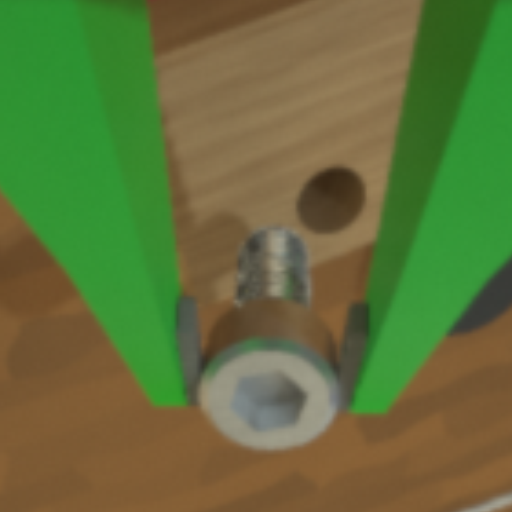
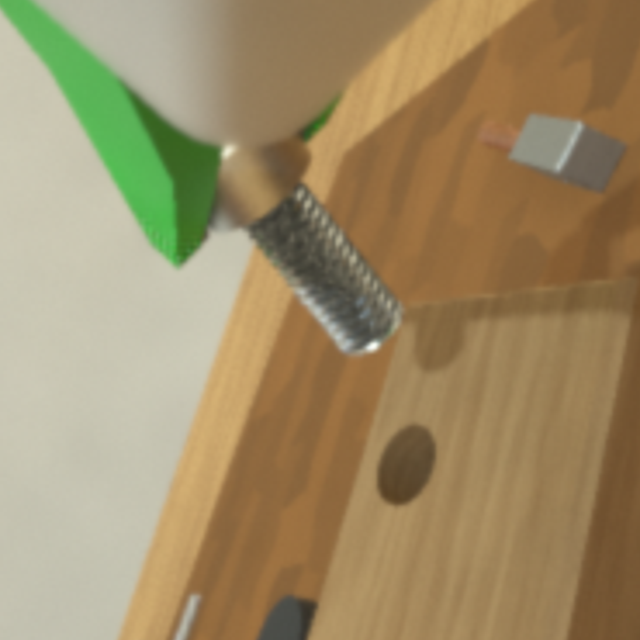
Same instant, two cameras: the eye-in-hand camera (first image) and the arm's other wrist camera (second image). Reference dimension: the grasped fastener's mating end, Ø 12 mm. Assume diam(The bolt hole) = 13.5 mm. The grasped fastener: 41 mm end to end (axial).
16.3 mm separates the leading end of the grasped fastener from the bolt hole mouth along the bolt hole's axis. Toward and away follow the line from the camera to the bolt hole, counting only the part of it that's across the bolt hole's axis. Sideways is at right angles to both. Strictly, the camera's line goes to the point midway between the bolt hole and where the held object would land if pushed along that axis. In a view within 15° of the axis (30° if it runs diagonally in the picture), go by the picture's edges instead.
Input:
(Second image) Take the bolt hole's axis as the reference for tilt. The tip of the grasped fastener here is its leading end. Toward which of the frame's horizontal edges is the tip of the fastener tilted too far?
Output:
Toward the bottom edge
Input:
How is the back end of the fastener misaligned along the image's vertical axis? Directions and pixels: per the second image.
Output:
Tilted up
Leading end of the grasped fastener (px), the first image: [273, 255]
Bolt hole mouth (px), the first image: [331, 201]
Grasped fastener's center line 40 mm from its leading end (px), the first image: [268, 398]
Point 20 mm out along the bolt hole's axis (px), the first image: [374, 253]
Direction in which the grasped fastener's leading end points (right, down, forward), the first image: [0.06, -0.59, 0.80]
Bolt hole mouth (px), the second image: [405, 464]
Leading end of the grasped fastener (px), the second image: [372, 329]
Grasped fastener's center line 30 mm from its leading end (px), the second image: [258, 187]
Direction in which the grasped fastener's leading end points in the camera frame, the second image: [0.62, 0.73, 0.29]
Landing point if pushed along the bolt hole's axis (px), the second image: [449, 372]
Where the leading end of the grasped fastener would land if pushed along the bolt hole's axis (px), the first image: [245, 211]
